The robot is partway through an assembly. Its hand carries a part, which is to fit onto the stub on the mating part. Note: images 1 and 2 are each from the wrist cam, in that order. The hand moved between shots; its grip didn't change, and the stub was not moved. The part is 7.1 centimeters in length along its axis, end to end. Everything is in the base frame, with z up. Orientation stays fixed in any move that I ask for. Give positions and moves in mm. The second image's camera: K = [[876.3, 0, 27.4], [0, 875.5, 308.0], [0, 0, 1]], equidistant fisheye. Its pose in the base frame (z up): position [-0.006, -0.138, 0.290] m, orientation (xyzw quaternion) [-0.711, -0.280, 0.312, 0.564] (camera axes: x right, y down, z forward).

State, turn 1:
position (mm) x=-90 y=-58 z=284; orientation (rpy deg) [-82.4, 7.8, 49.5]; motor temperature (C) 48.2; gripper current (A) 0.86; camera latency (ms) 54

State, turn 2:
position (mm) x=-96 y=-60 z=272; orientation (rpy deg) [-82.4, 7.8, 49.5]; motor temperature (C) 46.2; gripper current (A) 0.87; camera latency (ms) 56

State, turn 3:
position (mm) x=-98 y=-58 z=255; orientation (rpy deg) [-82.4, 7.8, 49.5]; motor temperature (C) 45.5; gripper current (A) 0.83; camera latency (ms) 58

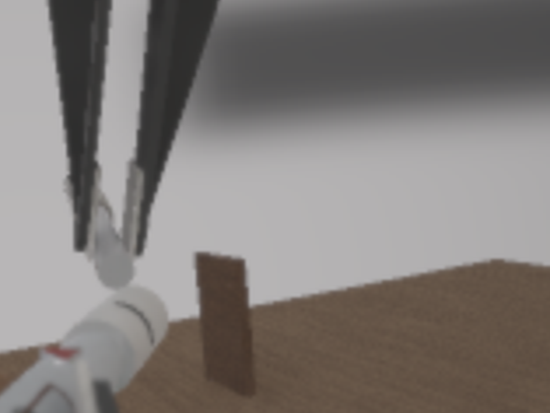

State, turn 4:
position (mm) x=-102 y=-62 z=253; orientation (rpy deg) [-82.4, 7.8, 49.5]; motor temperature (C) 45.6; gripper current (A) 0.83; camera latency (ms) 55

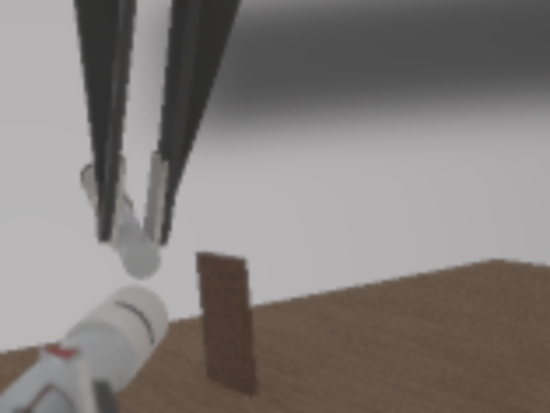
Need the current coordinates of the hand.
x=-102 y=-62 z=253

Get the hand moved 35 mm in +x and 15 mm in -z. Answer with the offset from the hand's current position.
x=35 y=0 z=-15

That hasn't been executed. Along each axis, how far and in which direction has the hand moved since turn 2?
x=-6 y=-2 z=-19
